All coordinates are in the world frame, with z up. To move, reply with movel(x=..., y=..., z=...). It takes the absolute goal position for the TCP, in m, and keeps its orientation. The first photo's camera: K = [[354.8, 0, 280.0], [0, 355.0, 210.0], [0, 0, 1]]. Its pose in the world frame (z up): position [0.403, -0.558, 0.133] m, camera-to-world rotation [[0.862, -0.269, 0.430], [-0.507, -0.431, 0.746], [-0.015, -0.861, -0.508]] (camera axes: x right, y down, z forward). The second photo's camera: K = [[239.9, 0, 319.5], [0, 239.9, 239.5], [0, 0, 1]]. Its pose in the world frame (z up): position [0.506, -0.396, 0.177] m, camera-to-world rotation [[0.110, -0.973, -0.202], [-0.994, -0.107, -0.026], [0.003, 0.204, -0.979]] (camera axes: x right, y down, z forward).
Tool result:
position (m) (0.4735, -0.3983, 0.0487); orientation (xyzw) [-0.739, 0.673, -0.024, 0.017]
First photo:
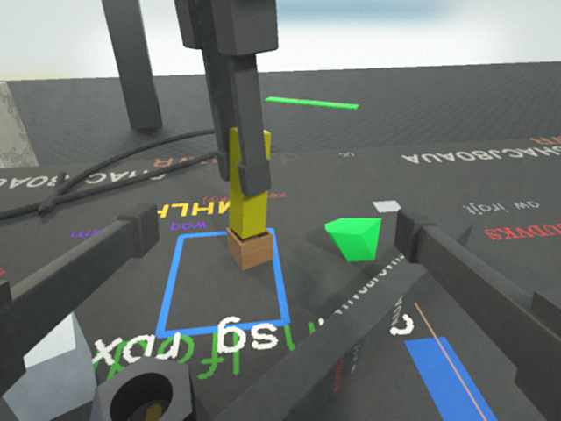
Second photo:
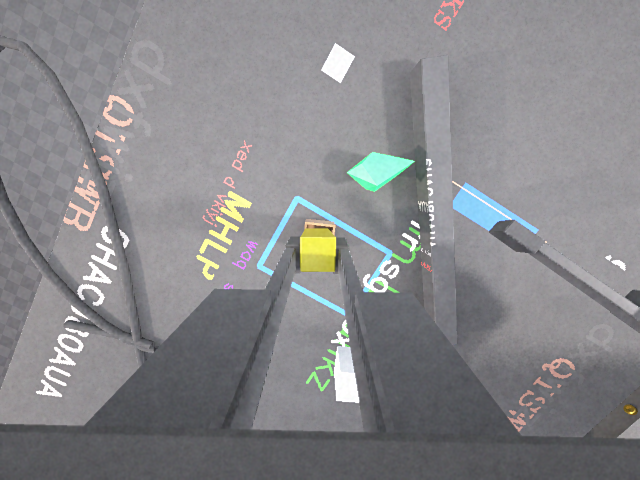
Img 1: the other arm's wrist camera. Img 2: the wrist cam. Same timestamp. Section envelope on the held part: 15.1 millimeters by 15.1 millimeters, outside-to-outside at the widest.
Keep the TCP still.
movel(x=0.4735, y=-0.3983, z=0.0487)
